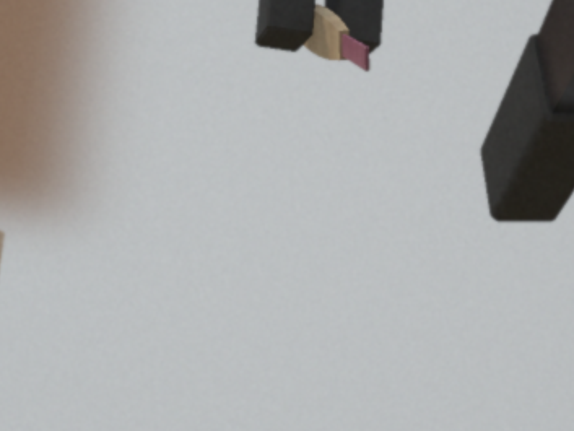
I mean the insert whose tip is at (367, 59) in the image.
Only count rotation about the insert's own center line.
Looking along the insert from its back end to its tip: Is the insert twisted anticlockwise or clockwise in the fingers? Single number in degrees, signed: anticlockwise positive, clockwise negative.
-13
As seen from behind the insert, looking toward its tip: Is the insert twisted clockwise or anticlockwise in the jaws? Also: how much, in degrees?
clockwise, 13°
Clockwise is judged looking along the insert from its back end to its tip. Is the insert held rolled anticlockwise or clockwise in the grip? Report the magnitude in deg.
clockwise, 13°
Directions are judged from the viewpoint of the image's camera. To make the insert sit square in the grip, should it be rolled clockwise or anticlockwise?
clockwise
